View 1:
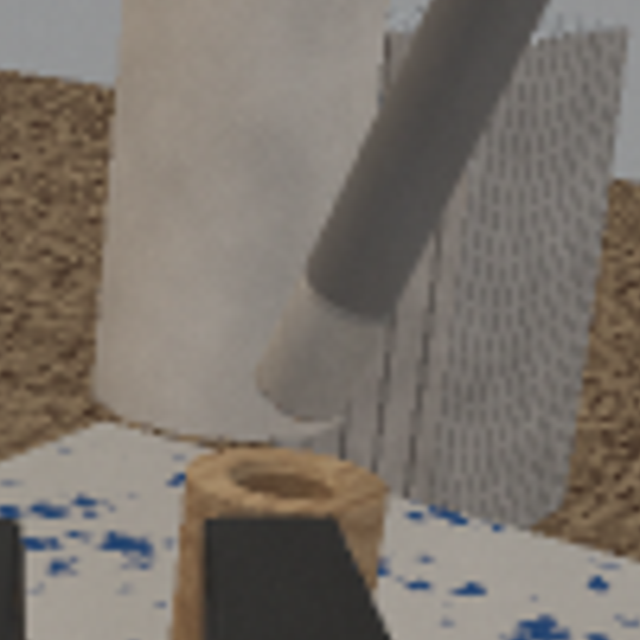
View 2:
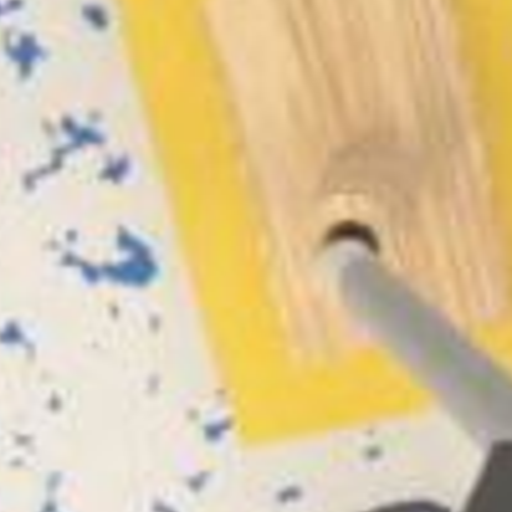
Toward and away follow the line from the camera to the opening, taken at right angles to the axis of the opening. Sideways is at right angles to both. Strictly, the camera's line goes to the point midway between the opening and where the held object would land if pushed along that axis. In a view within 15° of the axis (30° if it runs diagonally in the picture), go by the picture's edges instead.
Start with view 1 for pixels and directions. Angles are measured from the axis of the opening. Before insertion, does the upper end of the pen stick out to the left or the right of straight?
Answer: right
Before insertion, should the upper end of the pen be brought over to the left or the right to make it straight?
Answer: left
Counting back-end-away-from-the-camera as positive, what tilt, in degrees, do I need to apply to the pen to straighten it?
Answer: 12.9 degrees
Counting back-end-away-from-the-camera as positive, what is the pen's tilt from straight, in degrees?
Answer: -12.9 degrees
